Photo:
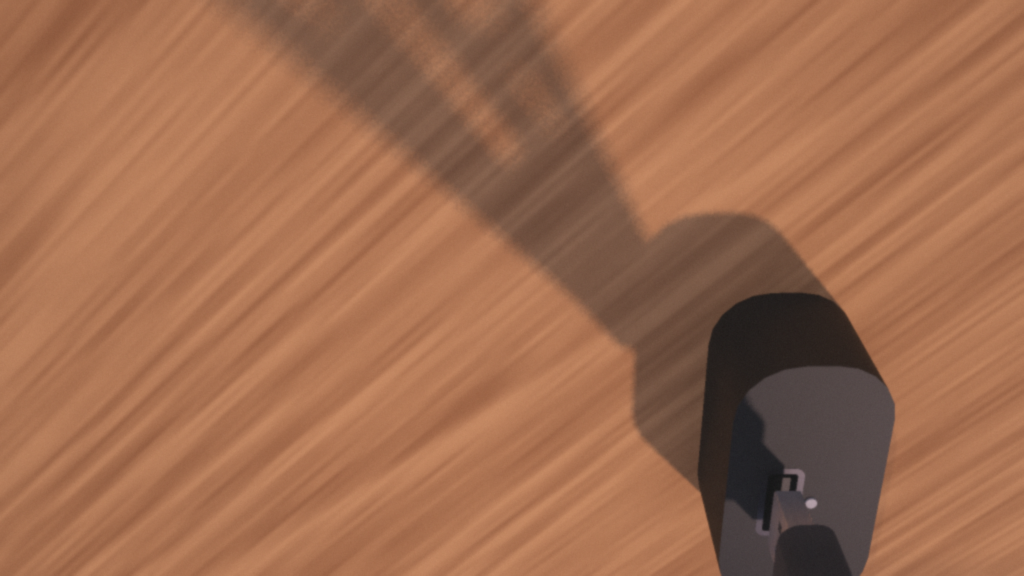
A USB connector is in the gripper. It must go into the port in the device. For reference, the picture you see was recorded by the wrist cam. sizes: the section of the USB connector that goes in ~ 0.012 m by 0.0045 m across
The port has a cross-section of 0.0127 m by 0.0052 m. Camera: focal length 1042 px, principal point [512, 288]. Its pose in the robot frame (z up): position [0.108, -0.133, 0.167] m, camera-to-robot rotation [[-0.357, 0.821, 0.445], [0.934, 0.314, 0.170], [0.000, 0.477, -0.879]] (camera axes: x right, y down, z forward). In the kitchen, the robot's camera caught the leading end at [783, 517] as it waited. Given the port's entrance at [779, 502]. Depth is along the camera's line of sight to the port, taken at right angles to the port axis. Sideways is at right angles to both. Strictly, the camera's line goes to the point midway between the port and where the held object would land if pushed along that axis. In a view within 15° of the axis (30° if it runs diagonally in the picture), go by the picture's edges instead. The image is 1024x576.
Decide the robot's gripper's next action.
It's lined up and straight, so guide it straight in.
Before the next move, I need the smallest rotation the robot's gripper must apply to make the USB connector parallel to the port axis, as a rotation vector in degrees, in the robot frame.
[1, 0, 0]
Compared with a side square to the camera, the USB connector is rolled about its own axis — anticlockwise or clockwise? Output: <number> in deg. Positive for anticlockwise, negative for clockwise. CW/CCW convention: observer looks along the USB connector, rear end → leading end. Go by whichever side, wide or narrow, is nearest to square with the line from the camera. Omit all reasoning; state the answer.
-21
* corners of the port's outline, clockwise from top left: [768, 474], [798, 473], [790, 530], [761, 530]
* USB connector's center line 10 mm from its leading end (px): [798, 558]
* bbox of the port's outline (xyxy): [761, 473, 798, 530]
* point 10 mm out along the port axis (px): [793, 542]
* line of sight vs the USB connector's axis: 43°
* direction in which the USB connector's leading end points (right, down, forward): [-0.01, -0.48, 0.88]
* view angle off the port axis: 42°
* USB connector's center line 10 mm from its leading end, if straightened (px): [797, 558]
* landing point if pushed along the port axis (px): [778, 503]
